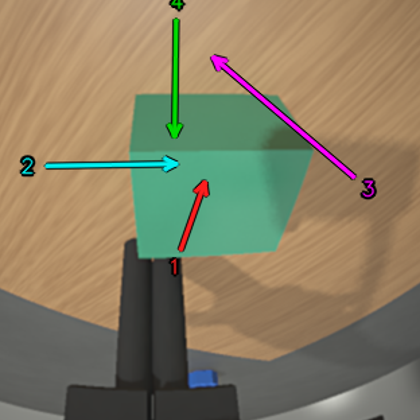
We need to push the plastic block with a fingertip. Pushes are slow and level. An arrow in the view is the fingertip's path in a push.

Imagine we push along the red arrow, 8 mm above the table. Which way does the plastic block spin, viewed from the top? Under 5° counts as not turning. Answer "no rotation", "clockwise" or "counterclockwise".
no rotation
